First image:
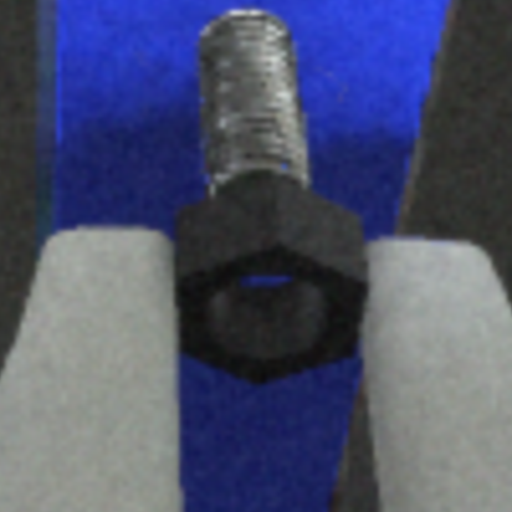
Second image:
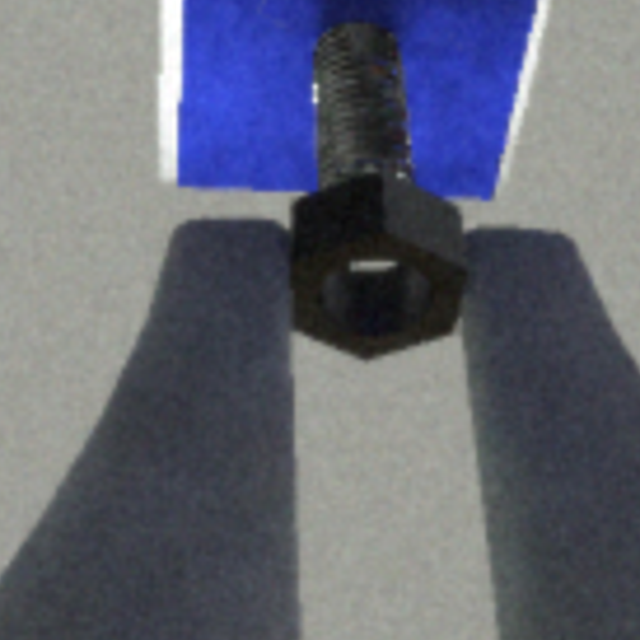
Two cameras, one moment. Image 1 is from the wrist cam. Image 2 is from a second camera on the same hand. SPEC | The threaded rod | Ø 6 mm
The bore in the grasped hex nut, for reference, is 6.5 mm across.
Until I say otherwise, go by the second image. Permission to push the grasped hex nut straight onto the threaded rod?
Yes. It's lined up and straight, so guide it straight on.
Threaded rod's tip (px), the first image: (259, 204)
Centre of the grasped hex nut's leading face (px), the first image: (262, 244)
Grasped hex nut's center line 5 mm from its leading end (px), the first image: (268, 316)
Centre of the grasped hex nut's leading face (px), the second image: (370, 232)
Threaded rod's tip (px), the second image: (367, 199)
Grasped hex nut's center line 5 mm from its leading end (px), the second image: (375, 298)
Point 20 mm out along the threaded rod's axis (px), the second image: (388, 488)
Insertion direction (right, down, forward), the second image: [0.02, -0.67, 0.74]
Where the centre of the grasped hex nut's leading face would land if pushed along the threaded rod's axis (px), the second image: (367, 197)
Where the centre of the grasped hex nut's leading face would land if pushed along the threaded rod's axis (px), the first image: (259, 206)
